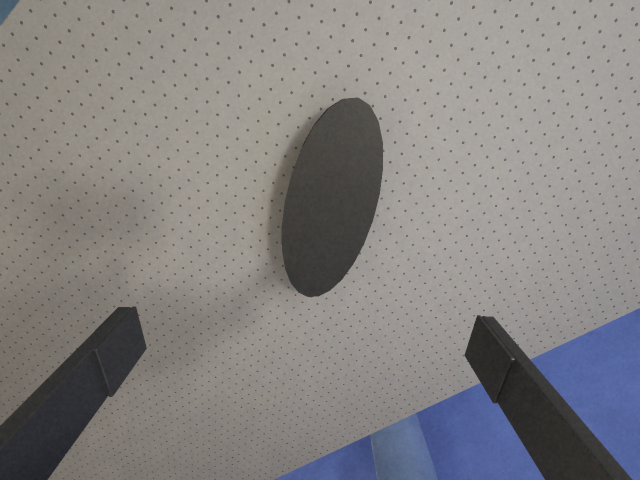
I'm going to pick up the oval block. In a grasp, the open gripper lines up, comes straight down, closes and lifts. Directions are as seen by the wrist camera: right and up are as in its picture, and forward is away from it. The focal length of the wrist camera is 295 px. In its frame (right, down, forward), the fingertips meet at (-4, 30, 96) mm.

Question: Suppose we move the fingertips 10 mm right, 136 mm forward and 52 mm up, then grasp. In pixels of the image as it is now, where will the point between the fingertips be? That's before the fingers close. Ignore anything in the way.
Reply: (328, 212)

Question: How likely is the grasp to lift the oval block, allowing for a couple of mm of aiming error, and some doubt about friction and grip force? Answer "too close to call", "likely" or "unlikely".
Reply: likely
